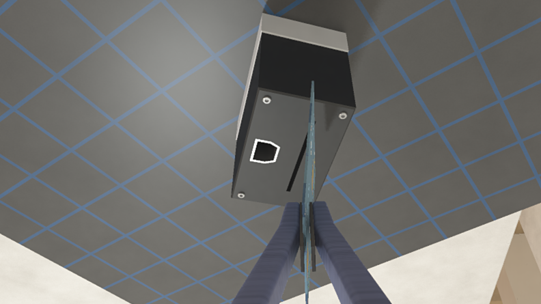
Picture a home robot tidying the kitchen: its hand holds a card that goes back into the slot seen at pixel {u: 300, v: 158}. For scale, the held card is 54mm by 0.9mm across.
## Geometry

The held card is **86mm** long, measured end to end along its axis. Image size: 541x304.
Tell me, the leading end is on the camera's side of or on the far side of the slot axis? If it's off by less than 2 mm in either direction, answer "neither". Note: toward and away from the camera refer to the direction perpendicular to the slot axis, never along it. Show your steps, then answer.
Leading end at (313, 131), slot at (300, 158)
Gap along the axis ≈ 15.0 mm
Pushed straight in, it lands at (312, 111)
Its miss has a component of 46.1 px towards the camera
Scale that way ≈ 1.42 px/mm
Offset = 46.1 / 1.42 = 32.5 mm
Answer: camera's side
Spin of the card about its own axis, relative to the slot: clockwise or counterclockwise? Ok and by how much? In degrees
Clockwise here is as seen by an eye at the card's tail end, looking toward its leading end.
counterclockwise, 17 deg
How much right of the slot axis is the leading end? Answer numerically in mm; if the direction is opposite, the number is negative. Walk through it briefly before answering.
Leading end at (313, 131), slot at (300, 158)
Gap along the axis ≈ 15.0 mm
Pushed straight in, it lands at (312, 111)
Its miss has a component of 14.3 px right
Scale that way ≈ 1.87 px/mm
Offset = 14.3 / 1.87 = 7.6 mm
Answer: 7.6
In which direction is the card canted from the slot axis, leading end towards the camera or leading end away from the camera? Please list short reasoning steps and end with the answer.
If it were straight, the card would be seen about 41° from end-on
It's seen about 32° from end-on
Its tail end leans 41 - 32 = 9° towards the camera, so its leading end points away from the camera
Answer: away
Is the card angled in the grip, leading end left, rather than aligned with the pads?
no
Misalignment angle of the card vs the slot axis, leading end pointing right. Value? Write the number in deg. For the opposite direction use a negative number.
4
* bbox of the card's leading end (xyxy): [311, 83, 315, 172]
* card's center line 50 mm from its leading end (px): (309, 196)
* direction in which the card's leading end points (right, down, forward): [0.04, -0.62, 0.78]
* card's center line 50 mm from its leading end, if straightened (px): (318, 208)
